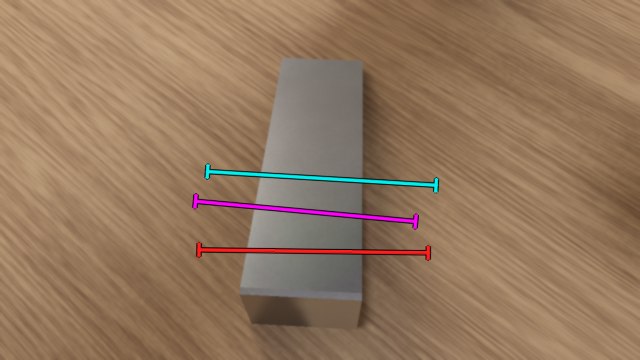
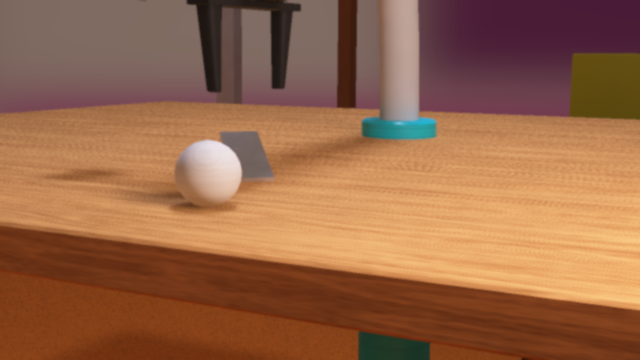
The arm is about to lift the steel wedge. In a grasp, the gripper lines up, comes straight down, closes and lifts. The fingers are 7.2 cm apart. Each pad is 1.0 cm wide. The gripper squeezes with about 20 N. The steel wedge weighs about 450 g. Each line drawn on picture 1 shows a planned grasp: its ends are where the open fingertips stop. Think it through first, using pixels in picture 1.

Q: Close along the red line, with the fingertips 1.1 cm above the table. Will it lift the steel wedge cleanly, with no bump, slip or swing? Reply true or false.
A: Open fingertips: (199, 249) and (428, 252)
Way in: clear.
The fingers overlap it by 1.4 cm from their tips.
Width at the pads: 3.2 cm
Once gripped, the pads press on it head-on.
Weight: about 450 g
Center of mass: (311, 200), 1.9 cm horizontally from the middle of where it's gripped
The pads can hold that.
Answer: true
